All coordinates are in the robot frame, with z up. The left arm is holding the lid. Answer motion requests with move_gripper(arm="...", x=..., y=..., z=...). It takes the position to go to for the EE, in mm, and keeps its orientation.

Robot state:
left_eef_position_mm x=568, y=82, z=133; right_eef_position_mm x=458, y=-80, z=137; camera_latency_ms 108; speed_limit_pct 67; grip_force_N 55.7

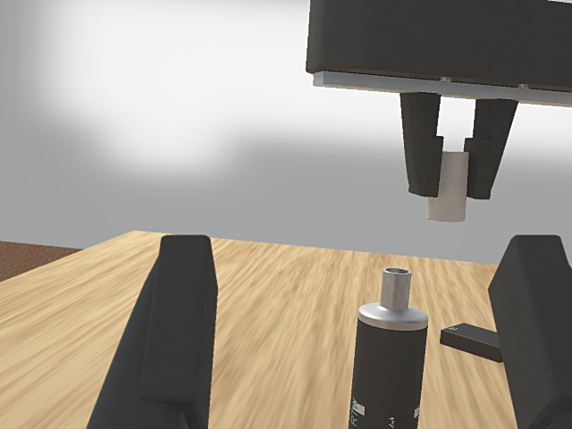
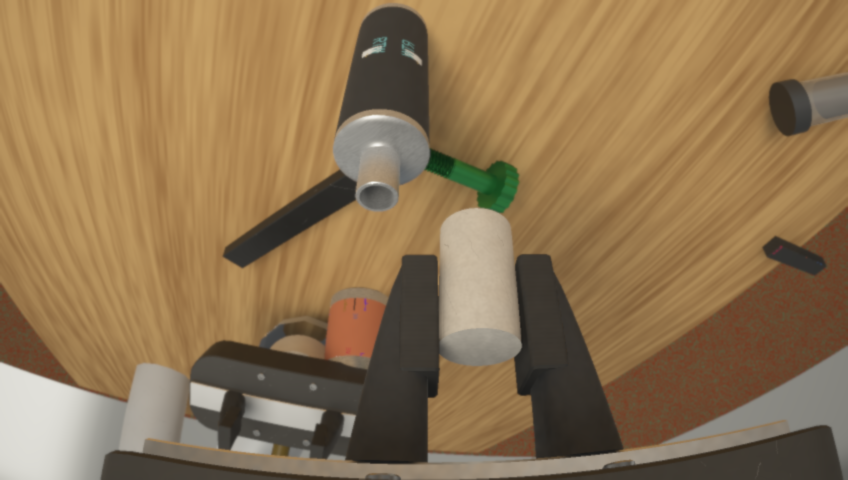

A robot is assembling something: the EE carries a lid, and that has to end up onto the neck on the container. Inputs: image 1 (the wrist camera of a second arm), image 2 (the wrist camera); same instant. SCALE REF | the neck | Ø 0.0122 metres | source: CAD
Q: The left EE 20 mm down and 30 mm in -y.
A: move_gripper(arm="left", x=568, y=52, z=113)
